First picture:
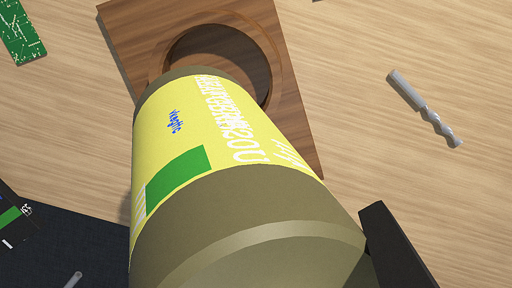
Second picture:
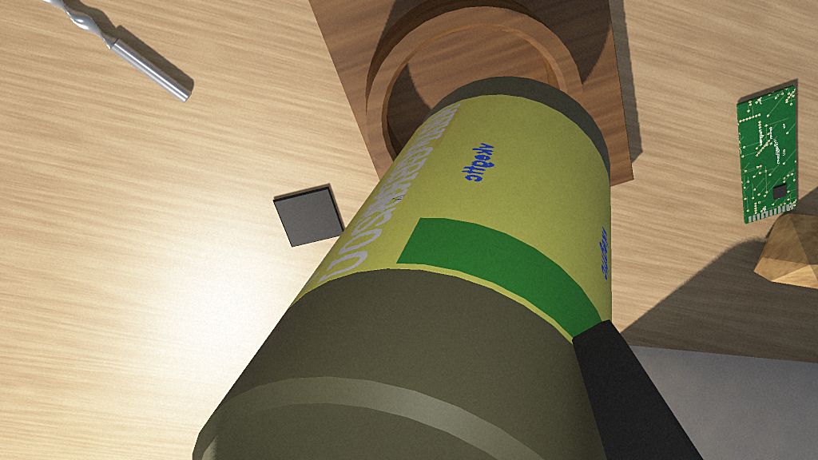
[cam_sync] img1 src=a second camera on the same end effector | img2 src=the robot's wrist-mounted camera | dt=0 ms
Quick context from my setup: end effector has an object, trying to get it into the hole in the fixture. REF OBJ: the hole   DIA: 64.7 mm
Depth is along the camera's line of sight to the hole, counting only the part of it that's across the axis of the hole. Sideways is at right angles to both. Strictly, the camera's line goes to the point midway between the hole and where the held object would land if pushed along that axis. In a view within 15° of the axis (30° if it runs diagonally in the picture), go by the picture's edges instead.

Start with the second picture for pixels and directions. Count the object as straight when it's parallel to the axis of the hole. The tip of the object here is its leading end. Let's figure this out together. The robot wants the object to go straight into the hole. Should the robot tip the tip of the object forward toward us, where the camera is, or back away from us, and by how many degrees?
Forward toward us, 10 degrees.
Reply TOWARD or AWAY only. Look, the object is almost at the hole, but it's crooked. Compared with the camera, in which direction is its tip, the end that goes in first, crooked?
AWAY
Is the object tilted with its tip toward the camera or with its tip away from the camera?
It's tilted 10° with its tip away from the camera.
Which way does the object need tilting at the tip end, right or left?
Left
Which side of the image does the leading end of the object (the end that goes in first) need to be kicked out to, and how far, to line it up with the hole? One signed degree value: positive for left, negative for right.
17°
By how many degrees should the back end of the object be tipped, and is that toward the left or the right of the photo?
17°, toward the right.
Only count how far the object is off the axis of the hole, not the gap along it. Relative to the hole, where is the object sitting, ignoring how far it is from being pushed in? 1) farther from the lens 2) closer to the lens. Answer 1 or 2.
2
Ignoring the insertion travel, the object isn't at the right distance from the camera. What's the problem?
It's too close to the camera.
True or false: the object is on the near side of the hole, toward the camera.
True
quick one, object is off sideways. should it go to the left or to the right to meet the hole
to the left
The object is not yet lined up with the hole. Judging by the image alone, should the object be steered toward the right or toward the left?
Toward the left
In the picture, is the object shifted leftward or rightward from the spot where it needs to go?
It's shifted rightward.
